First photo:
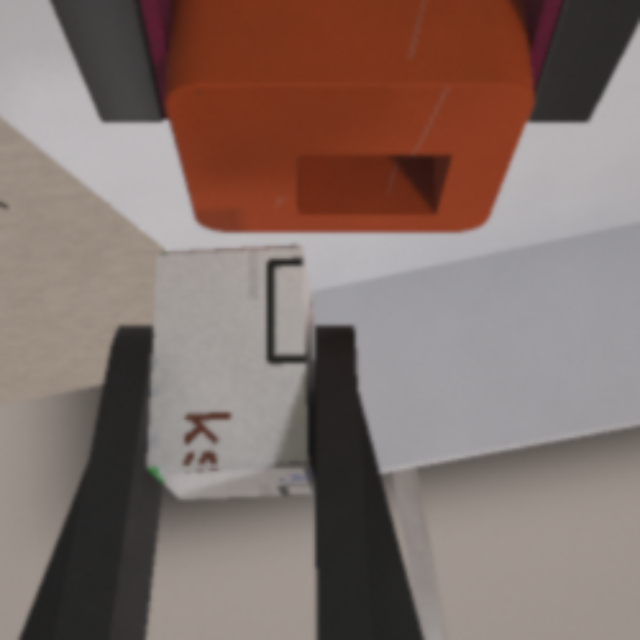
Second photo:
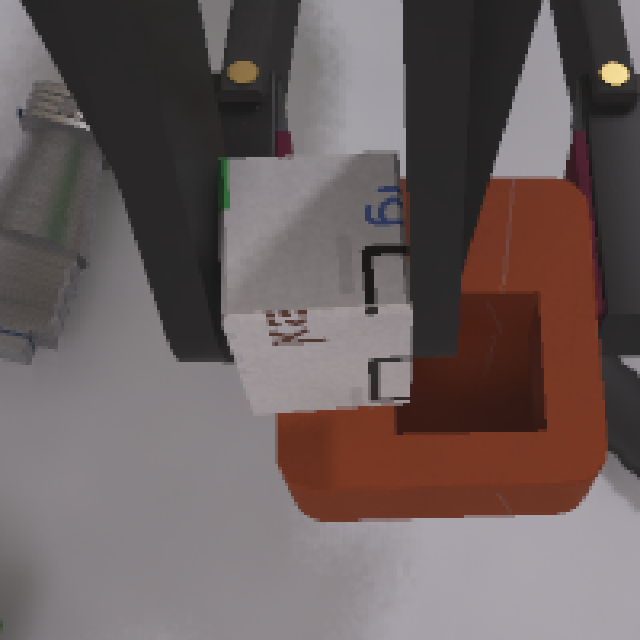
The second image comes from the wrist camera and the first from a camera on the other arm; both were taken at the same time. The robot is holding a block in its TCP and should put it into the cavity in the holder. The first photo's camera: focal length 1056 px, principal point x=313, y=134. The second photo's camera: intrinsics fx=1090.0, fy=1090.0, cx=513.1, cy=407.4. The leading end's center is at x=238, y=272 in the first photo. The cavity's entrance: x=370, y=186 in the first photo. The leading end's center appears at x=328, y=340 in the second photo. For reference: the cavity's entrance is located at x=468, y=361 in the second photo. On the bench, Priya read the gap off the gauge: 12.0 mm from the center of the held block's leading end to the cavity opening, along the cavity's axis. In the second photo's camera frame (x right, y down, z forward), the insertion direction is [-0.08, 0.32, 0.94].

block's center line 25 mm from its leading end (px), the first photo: x=237, y=460
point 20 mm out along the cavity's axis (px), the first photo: x=374, y=326
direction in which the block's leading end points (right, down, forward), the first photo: [-0.03, -0.88, 0.47]
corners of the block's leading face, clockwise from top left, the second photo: x=254, y=282, x=392, y=274, x=403, y=400, x=259, y=411
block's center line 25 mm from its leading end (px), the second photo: x=315, y=244
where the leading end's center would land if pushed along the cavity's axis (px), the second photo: x=335, y=374
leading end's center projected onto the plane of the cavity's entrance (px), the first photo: x=241, y=191
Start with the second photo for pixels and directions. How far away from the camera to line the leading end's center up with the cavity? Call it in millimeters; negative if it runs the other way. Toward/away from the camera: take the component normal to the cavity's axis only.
0.9
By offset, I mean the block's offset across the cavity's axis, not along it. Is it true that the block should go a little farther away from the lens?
Yes
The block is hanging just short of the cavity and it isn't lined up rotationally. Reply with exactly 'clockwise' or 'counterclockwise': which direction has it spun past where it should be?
counterclockwise
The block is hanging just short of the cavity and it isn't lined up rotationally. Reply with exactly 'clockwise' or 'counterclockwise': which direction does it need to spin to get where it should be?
clockwise
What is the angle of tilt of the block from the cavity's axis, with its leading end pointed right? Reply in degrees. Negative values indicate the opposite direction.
-2
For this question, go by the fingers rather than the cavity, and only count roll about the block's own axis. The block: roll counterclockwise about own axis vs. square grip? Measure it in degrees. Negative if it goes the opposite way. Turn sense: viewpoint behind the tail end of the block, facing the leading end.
4
